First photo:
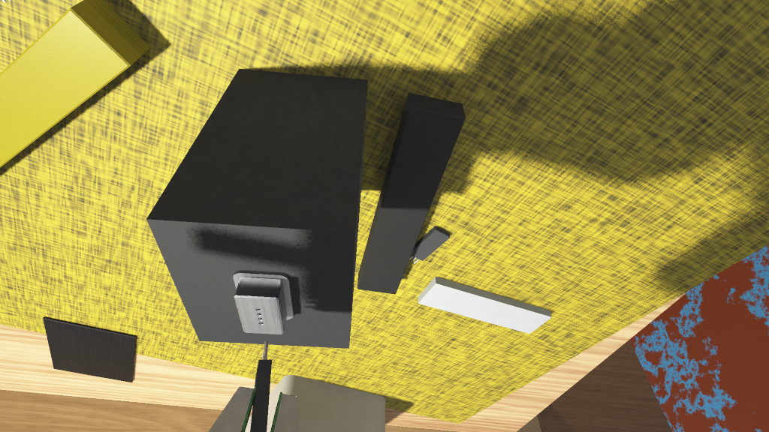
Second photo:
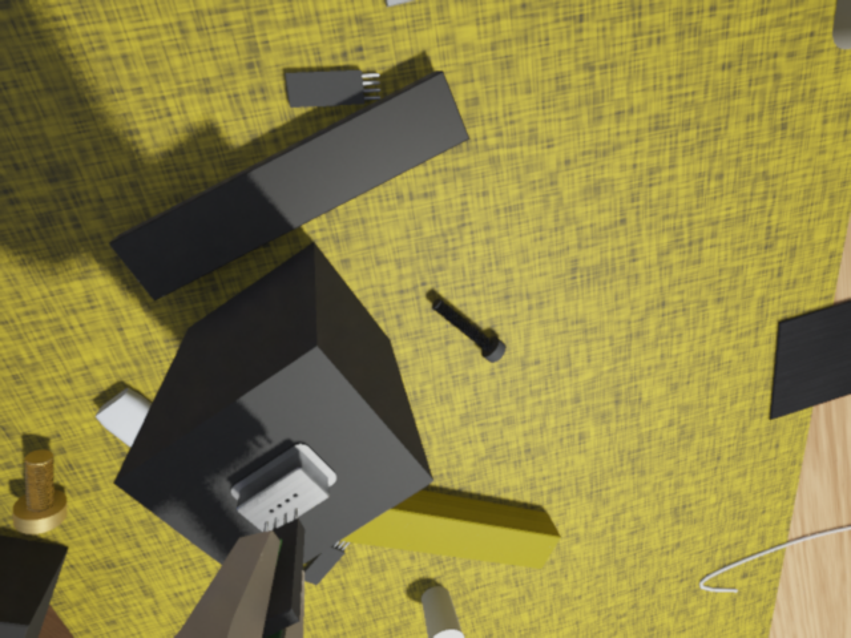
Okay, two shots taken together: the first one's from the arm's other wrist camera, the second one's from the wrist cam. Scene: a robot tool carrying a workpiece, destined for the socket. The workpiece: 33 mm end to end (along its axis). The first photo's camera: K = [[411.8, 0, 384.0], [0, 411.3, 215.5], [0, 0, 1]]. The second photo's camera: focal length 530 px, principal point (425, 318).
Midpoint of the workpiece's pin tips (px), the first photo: (265, 347)
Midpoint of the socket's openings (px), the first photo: (259, 316)
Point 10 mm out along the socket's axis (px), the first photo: (251, 346)
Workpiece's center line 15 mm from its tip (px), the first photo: (260, 399)
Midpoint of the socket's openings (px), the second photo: (283, 503)
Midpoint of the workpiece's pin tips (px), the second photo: (281, 516)
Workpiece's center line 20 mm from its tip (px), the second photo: (273, 577)
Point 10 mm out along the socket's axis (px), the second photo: (281, 533)
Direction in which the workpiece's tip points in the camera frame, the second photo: [-0.18, -0.28, 0.94]
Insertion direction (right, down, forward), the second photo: [-0.20, -0.41, 0.89]
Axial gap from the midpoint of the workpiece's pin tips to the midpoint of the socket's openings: 8.8 mm
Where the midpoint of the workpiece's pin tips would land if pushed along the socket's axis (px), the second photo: (282, 490)
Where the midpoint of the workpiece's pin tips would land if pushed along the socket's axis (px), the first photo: (271, 321)

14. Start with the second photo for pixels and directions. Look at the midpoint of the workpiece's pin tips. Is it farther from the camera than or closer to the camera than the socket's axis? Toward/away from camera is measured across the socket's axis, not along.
Closer

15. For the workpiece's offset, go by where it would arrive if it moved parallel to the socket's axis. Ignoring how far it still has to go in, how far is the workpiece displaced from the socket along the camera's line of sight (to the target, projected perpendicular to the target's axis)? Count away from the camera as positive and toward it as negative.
-4.1 mm

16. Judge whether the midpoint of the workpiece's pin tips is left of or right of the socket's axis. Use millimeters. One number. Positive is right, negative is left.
-0.3

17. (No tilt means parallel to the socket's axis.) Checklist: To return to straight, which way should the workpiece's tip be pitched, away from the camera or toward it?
The tip should be pitched 7.7° toward the camera.

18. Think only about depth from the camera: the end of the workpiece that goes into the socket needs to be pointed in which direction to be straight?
Toward the camera

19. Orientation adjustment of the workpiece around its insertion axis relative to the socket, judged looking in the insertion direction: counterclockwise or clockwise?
counterclockwise

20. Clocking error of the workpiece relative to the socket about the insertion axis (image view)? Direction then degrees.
CW 12.0 deg

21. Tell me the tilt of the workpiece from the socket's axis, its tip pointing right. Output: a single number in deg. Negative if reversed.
2.2
